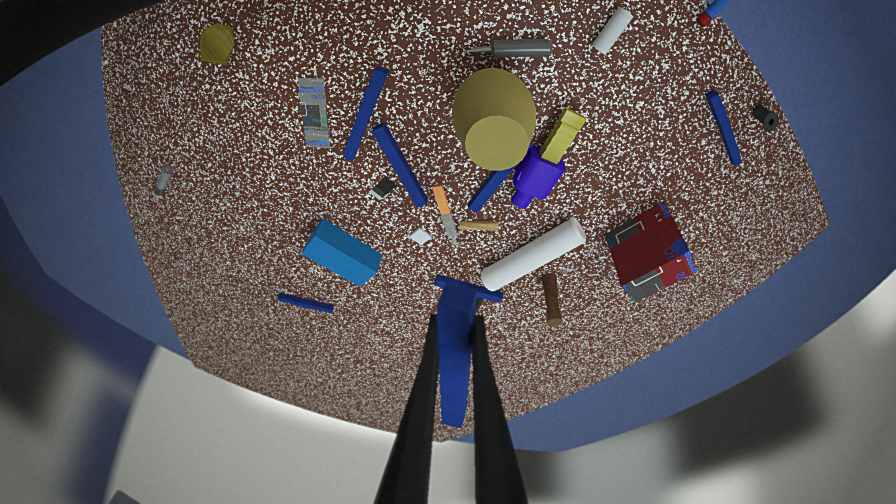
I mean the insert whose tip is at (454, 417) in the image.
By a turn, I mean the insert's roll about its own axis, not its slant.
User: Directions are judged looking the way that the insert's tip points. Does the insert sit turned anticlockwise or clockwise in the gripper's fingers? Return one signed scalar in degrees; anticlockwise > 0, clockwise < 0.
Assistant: -14
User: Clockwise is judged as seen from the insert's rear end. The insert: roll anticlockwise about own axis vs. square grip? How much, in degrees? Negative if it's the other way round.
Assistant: -14
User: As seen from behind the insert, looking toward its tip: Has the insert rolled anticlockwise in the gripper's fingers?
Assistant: No
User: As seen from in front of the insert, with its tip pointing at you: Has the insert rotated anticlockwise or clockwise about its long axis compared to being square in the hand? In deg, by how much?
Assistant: Anticlockwise, 14°
